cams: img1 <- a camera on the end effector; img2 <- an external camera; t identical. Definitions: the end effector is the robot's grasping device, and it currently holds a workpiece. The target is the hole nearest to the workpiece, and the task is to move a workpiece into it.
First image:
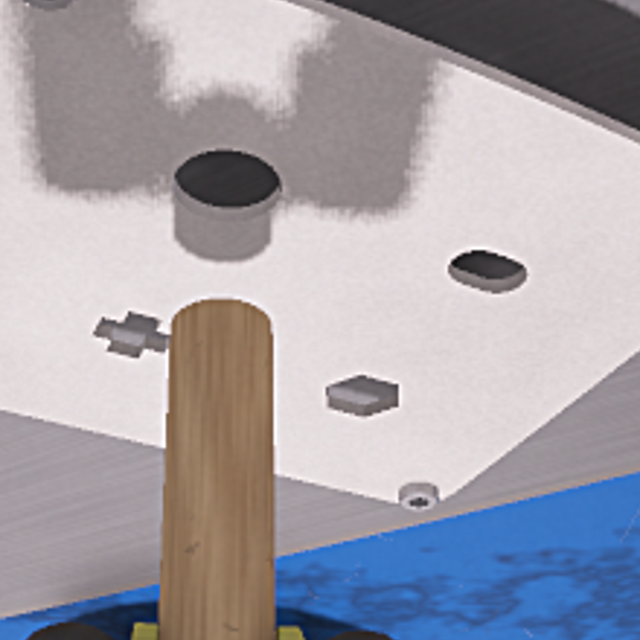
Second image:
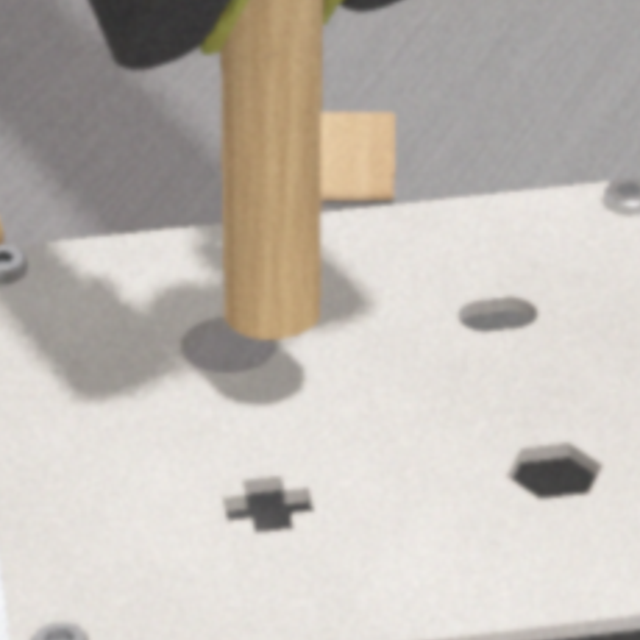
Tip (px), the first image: [221, 328]
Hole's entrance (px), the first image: [227, 187]
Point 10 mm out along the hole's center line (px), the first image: [222, 255]
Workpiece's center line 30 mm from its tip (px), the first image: [217, 566]
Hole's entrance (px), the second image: [229, 344]
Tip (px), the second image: [272, 313]
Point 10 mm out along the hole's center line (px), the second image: [226, 279]
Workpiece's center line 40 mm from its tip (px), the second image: [271, 22]
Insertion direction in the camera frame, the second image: [0.03, 0.79, 0.61]
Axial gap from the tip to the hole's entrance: 12 mm
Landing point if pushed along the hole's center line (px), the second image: [274, 389]
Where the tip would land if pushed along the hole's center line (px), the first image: [226, 250]
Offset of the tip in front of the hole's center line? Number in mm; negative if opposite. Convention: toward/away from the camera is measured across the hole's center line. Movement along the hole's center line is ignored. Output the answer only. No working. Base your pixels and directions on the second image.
10
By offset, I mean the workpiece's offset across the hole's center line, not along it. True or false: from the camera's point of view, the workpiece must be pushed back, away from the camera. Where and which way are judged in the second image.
True
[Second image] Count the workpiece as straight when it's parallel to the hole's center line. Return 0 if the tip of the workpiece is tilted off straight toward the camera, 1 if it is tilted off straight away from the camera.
0
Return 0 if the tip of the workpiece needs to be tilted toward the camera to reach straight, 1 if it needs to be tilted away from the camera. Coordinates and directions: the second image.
1
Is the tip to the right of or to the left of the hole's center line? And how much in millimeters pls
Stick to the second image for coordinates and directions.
Right, 6 mm
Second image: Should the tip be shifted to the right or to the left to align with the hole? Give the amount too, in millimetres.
Left, 6 mm
